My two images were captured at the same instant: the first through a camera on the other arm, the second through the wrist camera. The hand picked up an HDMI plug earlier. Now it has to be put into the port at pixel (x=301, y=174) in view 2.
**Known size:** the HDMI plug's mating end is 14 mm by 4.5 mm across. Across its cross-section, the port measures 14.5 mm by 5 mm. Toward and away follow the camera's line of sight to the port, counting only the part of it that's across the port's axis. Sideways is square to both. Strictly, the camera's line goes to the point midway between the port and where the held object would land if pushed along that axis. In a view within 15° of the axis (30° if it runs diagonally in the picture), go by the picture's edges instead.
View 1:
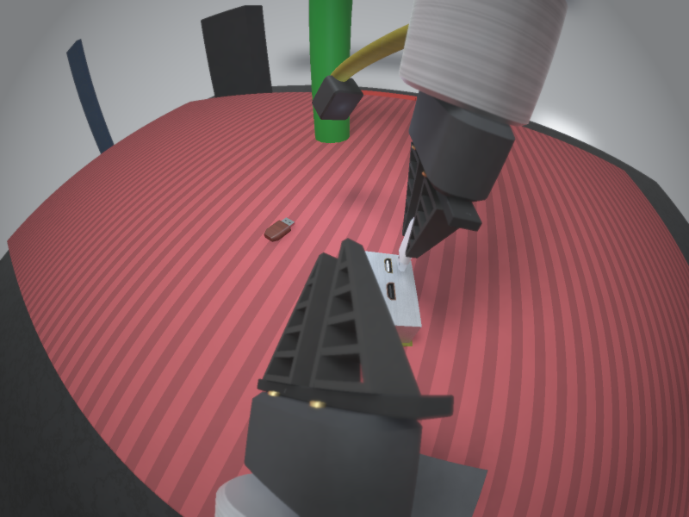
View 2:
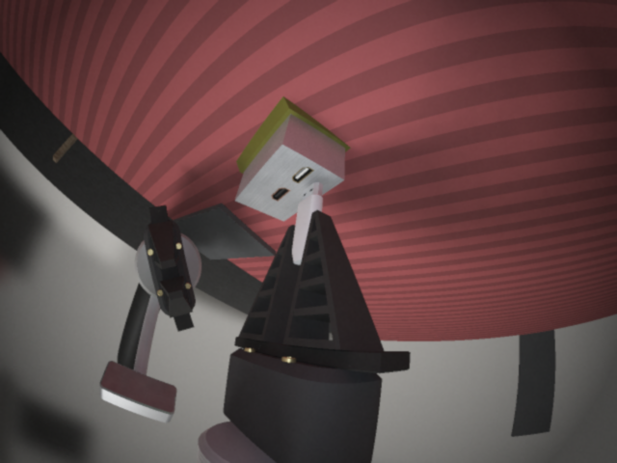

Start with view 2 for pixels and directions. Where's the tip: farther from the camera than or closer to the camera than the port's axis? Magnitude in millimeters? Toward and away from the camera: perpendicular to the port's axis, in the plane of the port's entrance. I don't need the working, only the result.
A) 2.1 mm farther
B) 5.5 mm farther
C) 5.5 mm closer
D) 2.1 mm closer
B

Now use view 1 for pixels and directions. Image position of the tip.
(400, 264)

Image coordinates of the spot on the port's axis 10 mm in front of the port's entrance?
(391, 256)

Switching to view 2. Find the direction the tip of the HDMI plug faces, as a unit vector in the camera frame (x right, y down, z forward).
[0.10, -0.89, 0.45]

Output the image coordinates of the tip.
(311, 187)

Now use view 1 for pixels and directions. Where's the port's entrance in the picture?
(388, 265)

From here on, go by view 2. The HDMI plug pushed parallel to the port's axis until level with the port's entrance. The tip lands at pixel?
(312, 182)

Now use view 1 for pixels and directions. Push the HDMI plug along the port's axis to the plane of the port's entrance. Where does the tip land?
(398, 267)

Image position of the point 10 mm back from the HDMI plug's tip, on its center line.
(404, 255)
